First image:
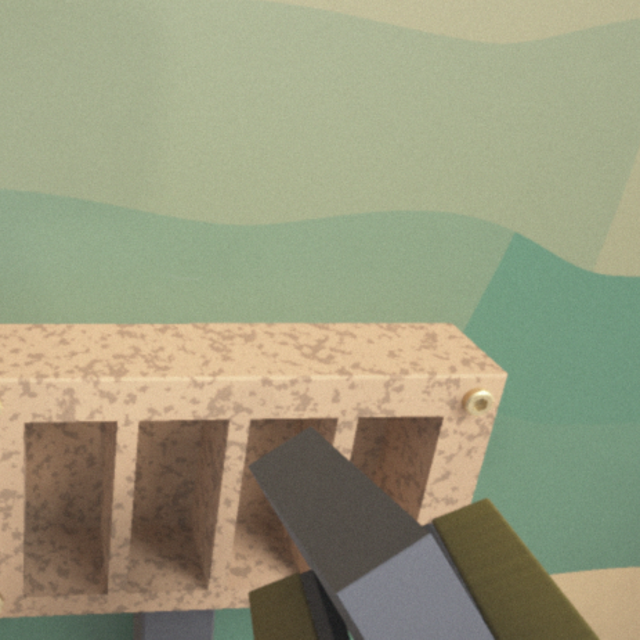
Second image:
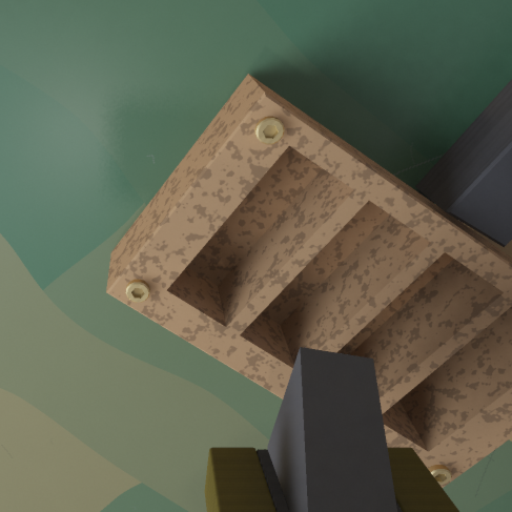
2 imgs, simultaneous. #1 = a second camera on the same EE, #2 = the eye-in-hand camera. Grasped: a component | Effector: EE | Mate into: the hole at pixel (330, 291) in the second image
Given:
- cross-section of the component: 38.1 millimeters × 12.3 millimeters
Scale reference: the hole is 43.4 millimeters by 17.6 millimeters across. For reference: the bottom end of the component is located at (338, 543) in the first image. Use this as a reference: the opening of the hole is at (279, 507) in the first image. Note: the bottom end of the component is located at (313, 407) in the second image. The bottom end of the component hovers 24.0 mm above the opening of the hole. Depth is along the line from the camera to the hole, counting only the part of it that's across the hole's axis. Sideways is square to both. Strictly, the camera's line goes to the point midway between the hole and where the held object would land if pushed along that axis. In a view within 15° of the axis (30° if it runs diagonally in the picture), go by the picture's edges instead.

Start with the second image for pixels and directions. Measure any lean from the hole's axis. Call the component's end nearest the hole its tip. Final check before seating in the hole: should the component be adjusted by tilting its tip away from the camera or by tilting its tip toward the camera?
It should be adjusted by tilting its tip 12° away from the camera.
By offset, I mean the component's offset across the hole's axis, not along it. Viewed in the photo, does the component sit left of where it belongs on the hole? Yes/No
Yes
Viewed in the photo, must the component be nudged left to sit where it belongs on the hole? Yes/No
No
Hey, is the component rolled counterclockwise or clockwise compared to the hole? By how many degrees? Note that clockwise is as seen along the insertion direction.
counterclockwise, 33°
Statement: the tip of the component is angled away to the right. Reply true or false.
true
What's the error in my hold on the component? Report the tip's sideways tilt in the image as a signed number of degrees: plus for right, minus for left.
16°
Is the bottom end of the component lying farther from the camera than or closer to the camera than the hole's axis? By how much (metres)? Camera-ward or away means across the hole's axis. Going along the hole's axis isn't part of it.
farther, 0.0071 m
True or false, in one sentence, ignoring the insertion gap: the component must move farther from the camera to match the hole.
False, it must not move farther from the camera.
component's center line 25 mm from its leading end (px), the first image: (410, 633)
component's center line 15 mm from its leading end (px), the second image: (318, 483)
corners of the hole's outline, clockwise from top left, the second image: (369, 200), (431, 242), (296, 370), (239, 335)
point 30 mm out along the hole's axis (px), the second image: (379, 381)
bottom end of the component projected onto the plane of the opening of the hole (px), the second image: (286, 333)
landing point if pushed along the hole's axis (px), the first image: (290, 448)
